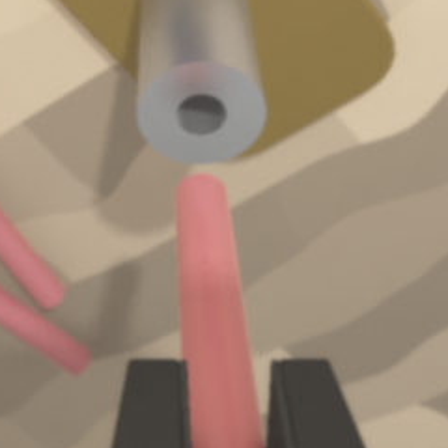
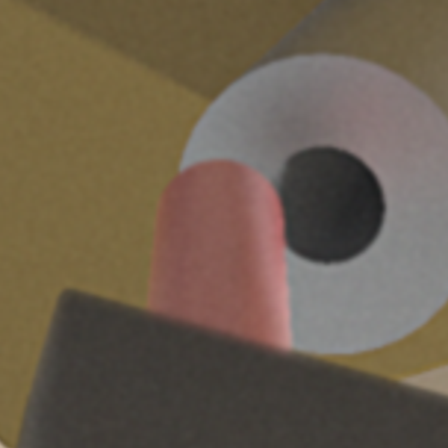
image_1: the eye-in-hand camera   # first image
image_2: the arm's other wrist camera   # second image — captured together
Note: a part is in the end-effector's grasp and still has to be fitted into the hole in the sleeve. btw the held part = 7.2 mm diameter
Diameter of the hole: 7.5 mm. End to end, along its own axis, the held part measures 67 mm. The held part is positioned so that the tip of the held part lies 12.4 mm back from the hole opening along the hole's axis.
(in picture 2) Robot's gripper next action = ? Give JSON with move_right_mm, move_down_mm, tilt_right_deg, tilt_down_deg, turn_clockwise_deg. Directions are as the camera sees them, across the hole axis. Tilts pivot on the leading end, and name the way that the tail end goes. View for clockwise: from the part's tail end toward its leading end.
{"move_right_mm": 4.2, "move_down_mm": 1.8, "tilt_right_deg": -11, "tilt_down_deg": -4, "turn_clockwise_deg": 0}
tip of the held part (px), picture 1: [200, 196]
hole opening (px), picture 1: [201, 114]
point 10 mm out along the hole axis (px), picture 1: [204, 159]
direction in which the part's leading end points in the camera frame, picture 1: [0.00, -0.32, 0.95]
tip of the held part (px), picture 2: [218, 220]
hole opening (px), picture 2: [325, 205]
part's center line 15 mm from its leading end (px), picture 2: [217, 307]
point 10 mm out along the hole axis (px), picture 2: [298, 243]
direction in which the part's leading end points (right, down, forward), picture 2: [0.00, -0.17, 0.99]
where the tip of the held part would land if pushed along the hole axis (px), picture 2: [258, 174]
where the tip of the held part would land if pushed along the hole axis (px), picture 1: [197, 139]
